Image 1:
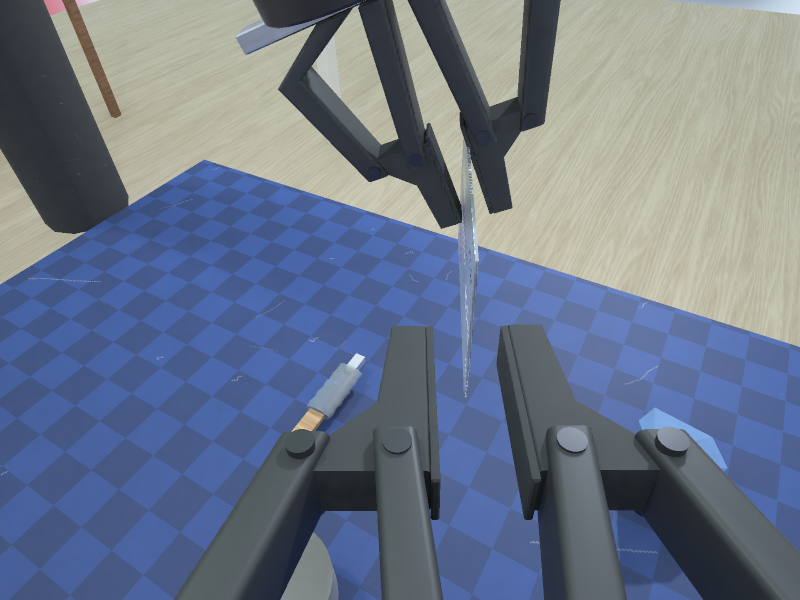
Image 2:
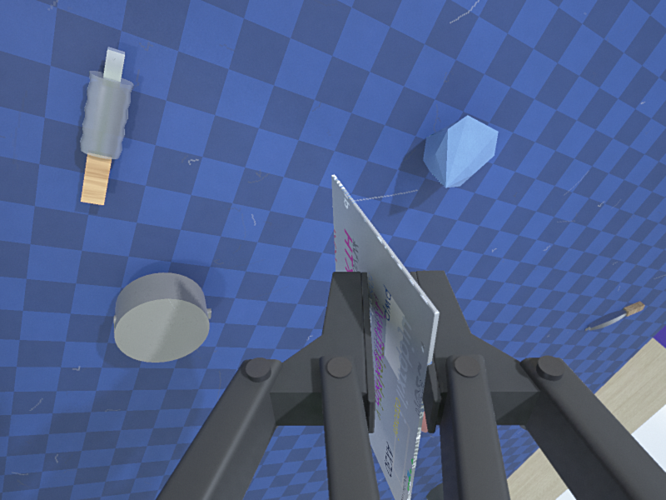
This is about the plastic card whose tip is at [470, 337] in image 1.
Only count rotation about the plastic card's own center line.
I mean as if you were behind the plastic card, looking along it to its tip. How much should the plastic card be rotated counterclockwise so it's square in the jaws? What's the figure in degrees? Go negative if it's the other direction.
-20
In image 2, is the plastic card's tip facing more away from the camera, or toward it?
Away
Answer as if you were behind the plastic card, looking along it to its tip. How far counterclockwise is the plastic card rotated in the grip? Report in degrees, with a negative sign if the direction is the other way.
20
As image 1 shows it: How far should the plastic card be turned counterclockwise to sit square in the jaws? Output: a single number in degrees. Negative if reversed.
20
